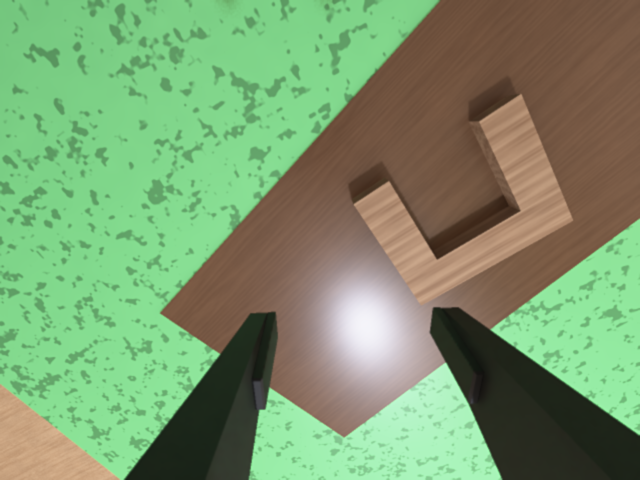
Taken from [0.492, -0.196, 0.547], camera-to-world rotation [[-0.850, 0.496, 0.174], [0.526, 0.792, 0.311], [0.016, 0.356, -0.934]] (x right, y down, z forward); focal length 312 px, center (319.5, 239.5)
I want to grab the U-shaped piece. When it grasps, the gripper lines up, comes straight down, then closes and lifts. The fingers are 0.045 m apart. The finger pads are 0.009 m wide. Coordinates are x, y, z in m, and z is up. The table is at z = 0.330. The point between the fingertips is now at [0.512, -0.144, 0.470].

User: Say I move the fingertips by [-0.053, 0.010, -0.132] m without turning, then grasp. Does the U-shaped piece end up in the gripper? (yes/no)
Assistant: no

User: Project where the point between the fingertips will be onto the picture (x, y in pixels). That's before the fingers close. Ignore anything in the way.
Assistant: [406, 177]

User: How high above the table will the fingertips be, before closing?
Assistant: 0.008 m

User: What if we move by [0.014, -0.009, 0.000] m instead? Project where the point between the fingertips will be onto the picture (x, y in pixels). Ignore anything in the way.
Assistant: [296, 323]

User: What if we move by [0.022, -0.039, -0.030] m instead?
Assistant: [237, 221]
